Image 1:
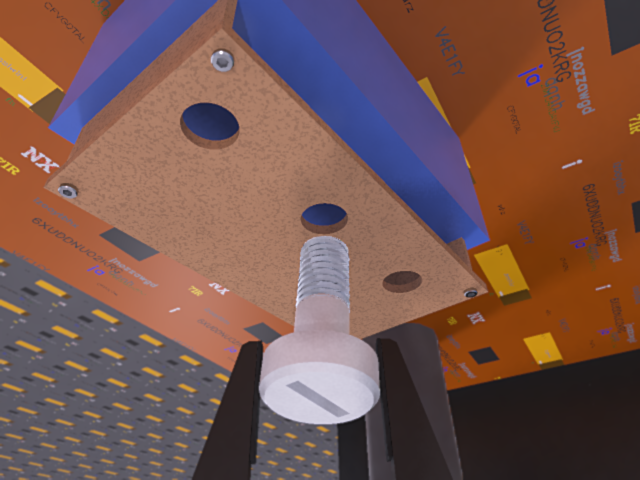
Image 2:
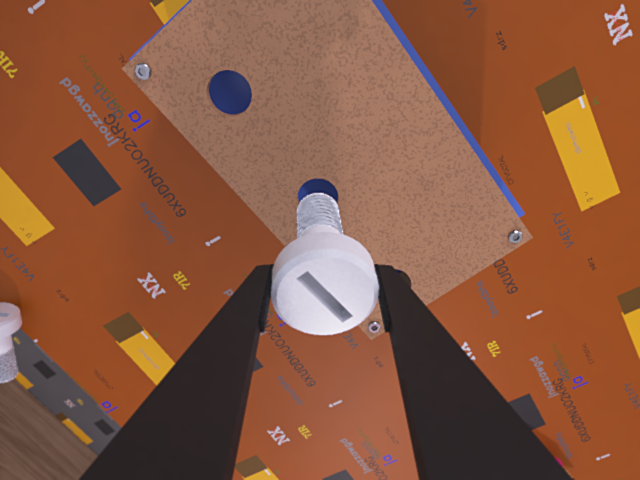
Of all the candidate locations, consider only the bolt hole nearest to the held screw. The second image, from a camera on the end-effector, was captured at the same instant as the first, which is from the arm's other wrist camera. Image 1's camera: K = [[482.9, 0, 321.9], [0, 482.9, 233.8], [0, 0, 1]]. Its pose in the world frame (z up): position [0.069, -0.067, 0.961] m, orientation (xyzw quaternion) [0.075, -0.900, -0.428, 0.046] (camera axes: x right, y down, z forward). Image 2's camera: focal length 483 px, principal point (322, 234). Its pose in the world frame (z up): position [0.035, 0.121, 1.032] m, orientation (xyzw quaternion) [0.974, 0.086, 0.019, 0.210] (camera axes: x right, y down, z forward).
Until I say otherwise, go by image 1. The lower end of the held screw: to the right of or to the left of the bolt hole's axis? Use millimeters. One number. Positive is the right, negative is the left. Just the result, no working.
0
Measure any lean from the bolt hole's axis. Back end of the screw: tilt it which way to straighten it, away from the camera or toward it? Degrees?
Away from the camera, 7°
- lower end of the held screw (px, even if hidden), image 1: (325, 251)
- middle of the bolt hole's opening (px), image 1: (324, 219)
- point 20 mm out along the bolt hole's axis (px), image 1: (325, 267)
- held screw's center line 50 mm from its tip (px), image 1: (319, 396)
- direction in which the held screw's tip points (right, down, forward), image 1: [0.03, -0.70, 0.72]
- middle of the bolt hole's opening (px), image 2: (317, 198)
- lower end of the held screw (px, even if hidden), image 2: (317, 211)
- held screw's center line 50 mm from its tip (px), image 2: (325, 295)
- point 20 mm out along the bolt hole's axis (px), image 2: (317, 217)
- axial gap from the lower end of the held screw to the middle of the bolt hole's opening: 14 mm
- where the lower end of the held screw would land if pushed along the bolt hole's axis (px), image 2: (318, 198)
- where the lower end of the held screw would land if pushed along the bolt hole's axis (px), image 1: (324, 219)
